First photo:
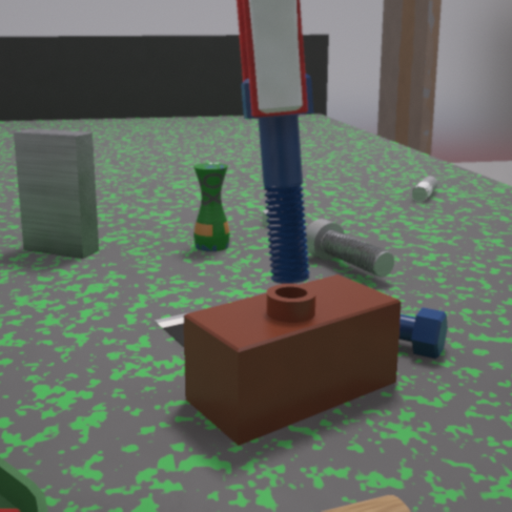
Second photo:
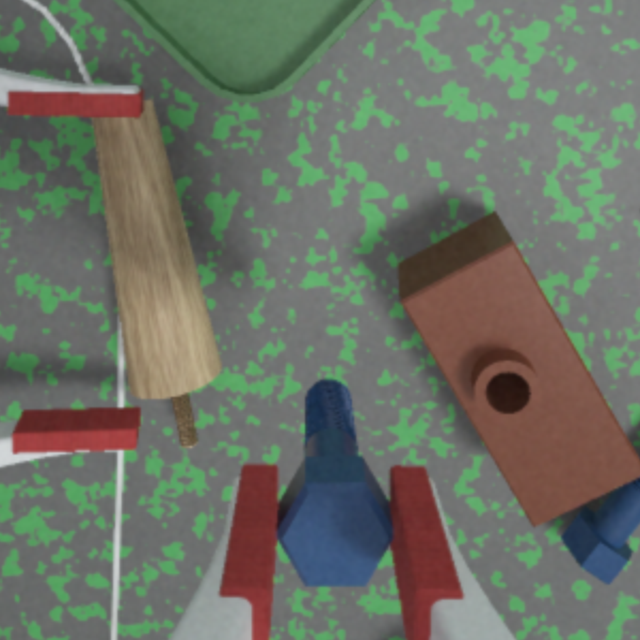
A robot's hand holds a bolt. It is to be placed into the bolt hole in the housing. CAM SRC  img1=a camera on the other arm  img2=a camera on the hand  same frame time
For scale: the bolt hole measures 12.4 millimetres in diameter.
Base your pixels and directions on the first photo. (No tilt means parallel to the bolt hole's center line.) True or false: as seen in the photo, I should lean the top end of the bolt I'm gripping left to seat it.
False
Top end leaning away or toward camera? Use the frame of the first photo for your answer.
away
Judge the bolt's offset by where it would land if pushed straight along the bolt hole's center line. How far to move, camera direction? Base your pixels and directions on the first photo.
49.2 mm away from the camera.
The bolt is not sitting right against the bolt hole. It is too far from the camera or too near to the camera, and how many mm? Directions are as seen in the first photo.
Too near to the camera, by 49.2 mm.
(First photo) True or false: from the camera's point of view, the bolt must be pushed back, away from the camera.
True
